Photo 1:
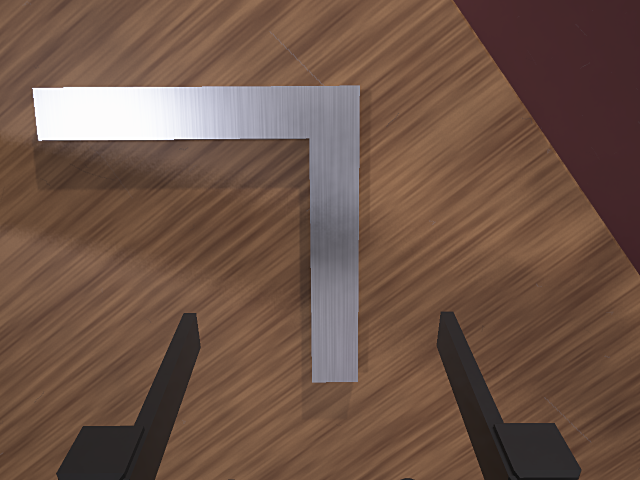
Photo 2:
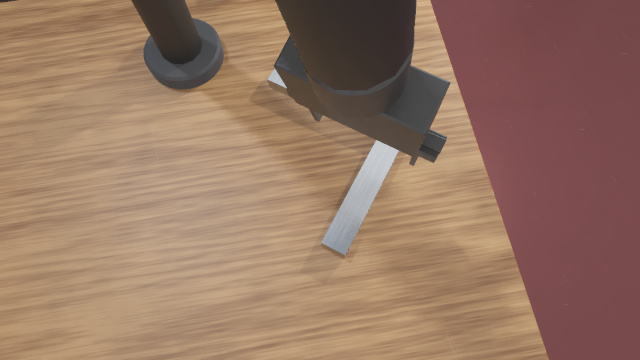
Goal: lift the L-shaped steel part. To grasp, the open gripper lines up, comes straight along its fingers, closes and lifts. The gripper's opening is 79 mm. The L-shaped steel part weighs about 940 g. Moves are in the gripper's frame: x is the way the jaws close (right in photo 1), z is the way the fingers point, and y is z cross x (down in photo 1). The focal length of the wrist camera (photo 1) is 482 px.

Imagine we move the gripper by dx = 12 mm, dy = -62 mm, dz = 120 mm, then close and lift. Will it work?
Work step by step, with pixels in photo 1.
Open fingertips: [262, 83] and [419, 83]
Their height above the table: 21 mm
Way in: clear.
Between the pads: nothing. They close 5 mm short of it.
Answer: No

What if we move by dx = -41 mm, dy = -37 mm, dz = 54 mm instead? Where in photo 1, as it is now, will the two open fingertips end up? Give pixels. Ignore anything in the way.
[116, 173] and [314, 172]

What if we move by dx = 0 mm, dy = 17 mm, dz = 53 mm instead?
[228, 290] and [406, 289]

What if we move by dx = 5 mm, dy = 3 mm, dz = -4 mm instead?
[213, 343] and [455, 341]

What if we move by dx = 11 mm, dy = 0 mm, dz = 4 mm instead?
[234, 322] and [468, 321]

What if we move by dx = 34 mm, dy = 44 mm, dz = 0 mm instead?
[303, 427] and [517, 425]

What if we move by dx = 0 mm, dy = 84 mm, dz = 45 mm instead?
[238, 417] and [399, 415]

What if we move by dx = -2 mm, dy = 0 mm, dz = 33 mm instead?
[212, 278] and [413, 277]
